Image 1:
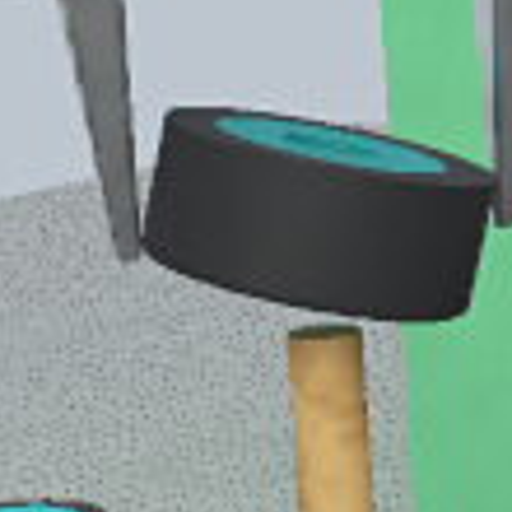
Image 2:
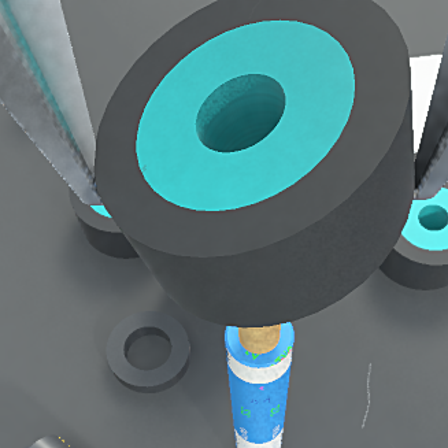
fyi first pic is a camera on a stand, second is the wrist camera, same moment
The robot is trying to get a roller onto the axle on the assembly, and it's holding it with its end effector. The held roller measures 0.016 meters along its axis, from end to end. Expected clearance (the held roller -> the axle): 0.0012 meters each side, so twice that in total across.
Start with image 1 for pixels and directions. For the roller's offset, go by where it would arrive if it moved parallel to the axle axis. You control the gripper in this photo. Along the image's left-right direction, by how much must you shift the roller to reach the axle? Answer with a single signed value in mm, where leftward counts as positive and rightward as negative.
-2.1 mm

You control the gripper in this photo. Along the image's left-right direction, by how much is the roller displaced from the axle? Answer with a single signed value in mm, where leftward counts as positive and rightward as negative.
+2.1 mm

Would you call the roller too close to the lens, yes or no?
No

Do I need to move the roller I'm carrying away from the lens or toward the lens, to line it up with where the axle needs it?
I need to move it toward the lens.

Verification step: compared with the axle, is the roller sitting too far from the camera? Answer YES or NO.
YES

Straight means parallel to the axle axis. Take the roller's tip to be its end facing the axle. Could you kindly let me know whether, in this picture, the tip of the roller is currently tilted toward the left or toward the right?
The tip is tilted toward the left.

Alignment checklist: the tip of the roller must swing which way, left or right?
right
